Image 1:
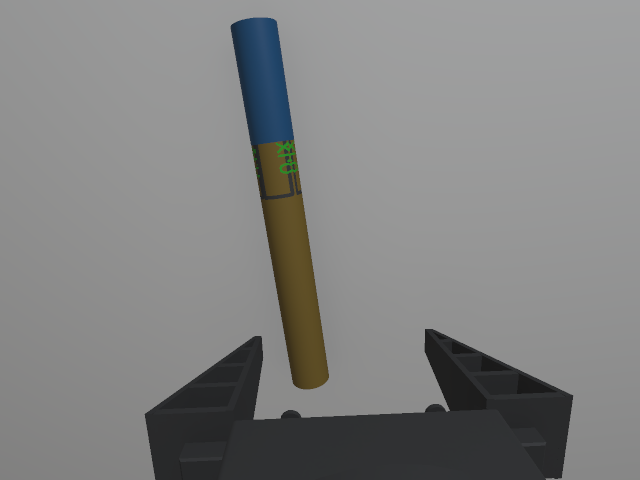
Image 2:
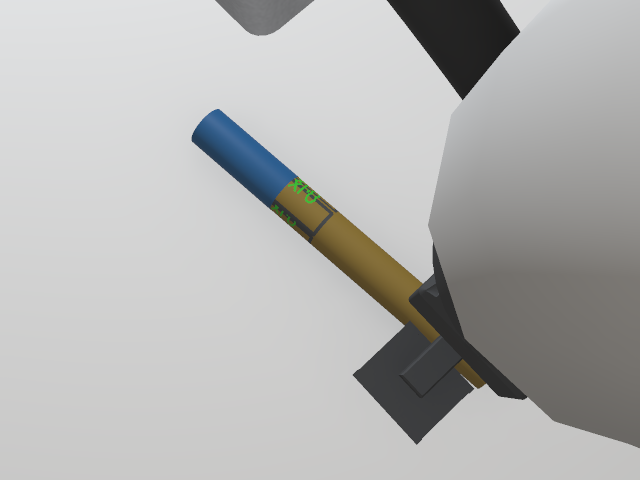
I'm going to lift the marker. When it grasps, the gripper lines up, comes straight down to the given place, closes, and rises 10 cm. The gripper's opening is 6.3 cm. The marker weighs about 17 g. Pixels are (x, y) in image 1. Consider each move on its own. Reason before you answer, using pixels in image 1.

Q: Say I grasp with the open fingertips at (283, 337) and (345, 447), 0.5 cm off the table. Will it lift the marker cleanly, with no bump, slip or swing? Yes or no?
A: Way in: a finger hits the marker at (291, 343).
Answer: No

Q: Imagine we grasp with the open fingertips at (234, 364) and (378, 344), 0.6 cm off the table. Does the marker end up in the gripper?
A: Way in: clear.
The fingers overlap it by 1.0 cm from their tips.
Width at the pads: 1.5 cm
Once gripped, the pads press on it head-on.
Weight: about 17 g
Center of mass: (285, 220), 6.0 cm horizontally from the middle of where it's gripped
The pads can hold that.
Answer: Yes.

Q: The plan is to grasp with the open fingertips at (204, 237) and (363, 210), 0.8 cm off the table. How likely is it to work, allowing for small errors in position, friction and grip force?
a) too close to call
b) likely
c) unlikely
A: Way in: clear.
The fingers overlap it by 0.8 cm from their tips.
Width at the pads: 1.5 cm
Once gripped, the pads press on it head-on.
Weight: about 17 g
Center of mass: (285, 220), 0.1 cm horizontally from the middle of where it's gripped
The pads can hold that.
Answer: b

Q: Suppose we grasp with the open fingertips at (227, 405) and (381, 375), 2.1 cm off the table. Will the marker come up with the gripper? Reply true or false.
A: Way in: clear.
Between the pads: nothing. They close 0.5 cm short of it.
Answer: false

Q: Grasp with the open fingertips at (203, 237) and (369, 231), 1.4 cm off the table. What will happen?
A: Way in: clear.
The fingers overlap it by 0.2 cm from their tips.
They meet a corner or a slope.
That's too steep for friction to hold.
Answer: It slips out of the fingers as they lift.
